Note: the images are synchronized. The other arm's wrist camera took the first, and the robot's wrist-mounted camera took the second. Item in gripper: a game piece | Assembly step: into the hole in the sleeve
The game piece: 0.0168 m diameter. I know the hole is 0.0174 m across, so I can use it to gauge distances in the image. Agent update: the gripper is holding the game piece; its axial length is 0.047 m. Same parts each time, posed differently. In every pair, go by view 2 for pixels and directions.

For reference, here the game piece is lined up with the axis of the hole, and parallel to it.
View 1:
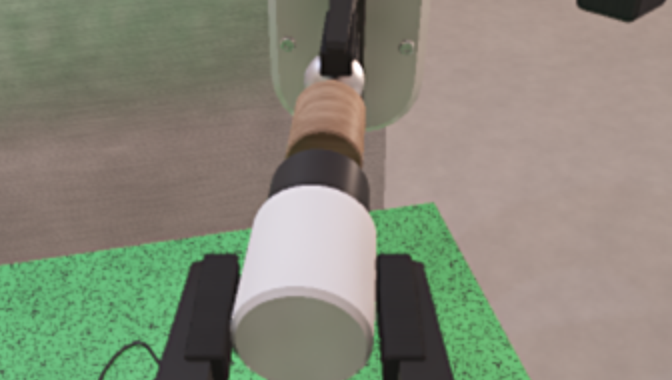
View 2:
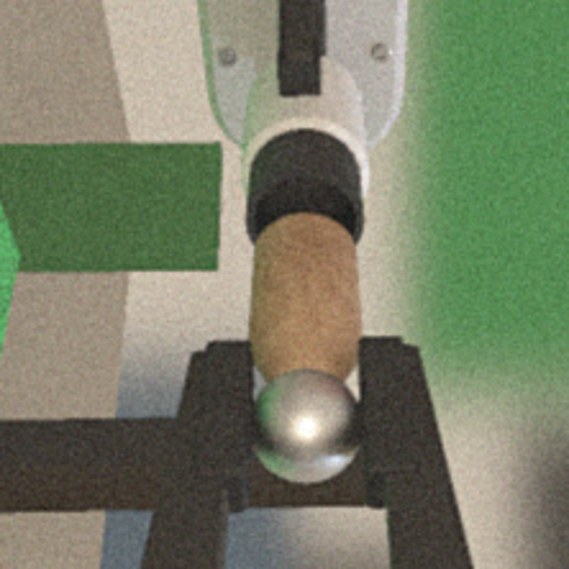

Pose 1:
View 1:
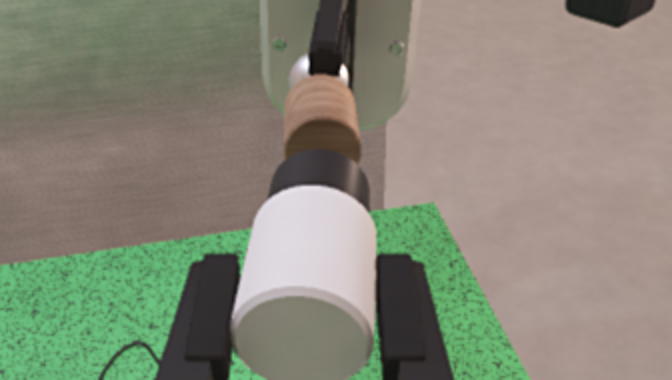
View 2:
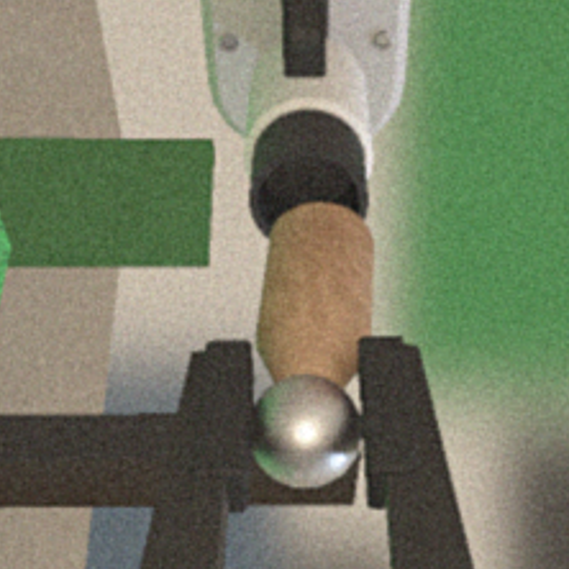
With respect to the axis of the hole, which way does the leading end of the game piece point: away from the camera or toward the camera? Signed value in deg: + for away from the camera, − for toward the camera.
-5

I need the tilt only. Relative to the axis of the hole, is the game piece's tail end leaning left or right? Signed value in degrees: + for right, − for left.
-4

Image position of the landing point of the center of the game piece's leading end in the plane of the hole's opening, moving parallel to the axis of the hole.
(320, 204)

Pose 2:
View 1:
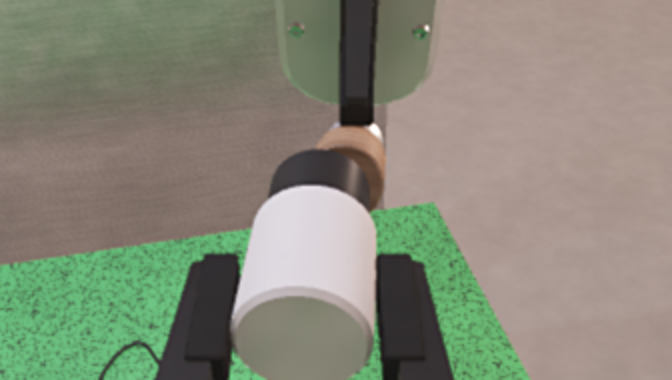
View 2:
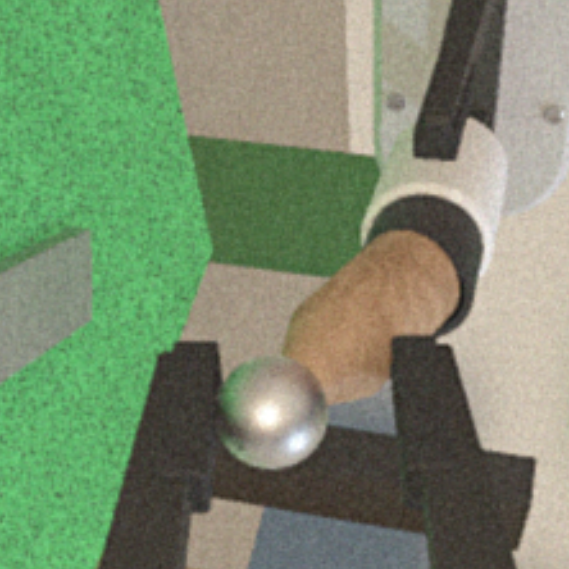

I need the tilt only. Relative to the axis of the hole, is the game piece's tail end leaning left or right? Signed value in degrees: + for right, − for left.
-19

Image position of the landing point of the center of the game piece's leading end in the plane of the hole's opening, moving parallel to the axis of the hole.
(415, 267)

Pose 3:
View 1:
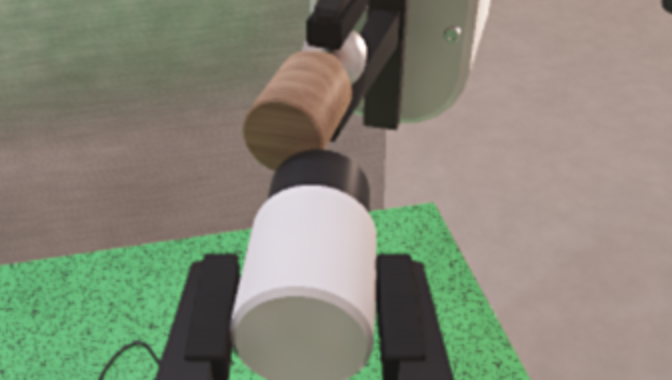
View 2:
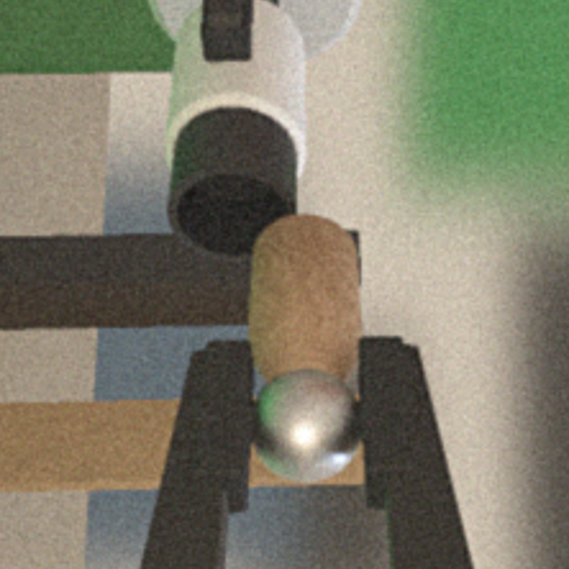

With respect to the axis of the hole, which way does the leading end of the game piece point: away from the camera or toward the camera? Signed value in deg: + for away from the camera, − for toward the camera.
12

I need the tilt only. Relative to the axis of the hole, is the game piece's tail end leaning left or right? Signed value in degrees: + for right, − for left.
-1

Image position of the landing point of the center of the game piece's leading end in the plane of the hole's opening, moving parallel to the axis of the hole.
(305, 249)

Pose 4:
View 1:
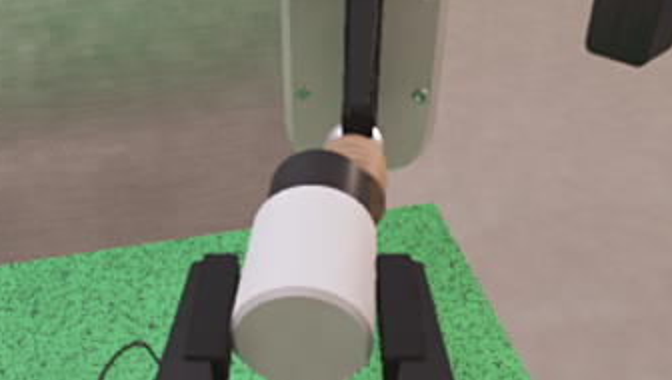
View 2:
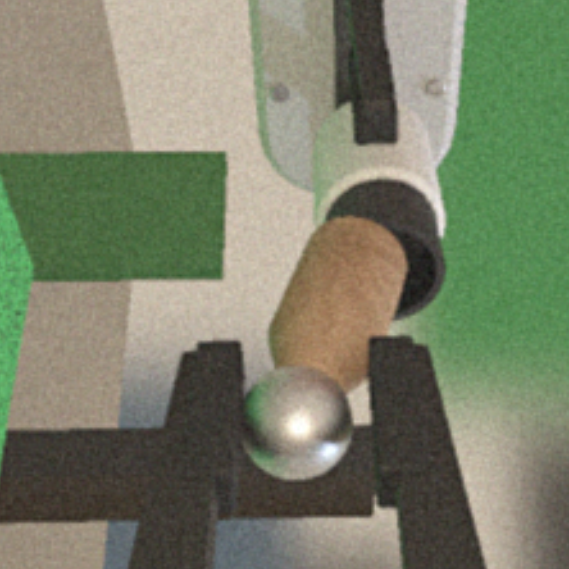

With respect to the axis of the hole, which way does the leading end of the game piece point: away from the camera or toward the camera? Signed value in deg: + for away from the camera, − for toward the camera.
2

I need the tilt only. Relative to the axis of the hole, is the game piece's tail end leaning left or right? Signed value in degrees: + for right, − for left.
-14

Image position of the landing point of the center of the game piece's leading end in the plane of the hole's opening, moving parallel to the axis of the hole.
(354, 247)
